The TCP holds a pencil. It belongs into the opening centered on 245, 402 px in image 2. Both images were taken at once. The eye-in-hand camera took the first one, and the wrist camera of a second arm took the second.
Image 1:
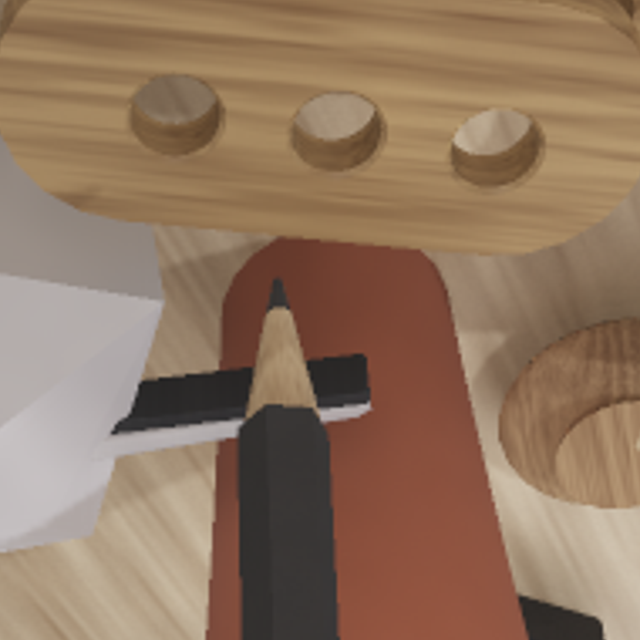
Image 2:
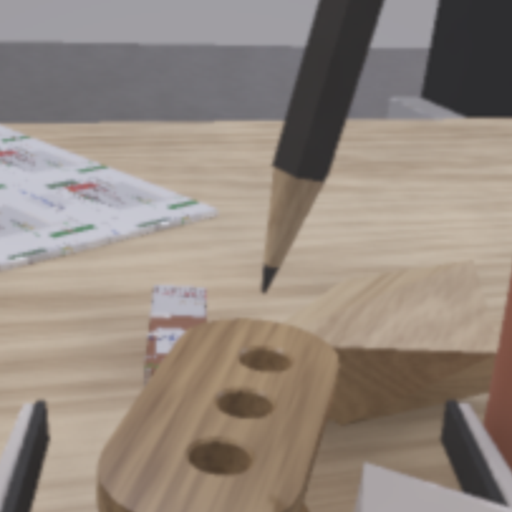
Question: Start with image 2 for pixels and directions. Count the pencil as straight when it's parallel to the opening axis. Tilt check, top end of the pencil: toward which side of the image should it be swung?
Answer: Left

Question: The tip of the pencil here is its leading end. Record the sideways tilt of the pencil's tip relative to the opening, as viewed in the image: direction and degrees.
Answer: Left, 10°

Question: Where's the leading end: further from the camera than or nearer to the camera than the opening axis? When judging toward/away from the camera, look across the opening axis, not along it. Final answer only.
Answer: nearer

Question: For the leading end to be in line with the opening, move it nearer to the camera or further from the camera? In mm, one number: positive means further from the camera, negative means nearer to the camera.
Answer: 7.9

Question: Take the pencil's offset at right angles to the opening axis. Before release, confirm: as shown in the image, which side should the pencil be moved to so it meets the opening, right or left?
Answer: Left

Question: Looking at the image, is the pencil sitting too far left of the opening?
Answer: No

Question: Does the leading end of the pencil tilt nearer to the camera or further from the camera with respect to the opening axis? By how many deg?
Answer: 1 degree further
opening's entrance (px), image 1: x=336, y=136
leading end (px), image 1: x=277, y=280
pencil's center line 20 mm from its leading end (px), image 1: x=282, y=425
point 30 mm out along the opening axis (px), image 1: x=352, y=297
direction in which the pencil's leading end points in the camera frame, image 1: [-0.01, -0.87, 0.49]
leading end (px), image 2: x=263, y=292
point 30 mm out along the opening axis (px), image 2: x=262, y=247
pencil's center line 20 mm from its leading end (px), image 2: x=299, y=175
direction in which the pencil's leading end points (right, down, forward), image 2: [-0.23, 0.82, 0.52]
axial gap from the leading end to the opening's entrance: 25.3 mm
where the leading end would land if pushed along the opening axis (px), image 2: x=248, y=424
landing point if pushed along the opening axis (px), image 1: x=269, y=146
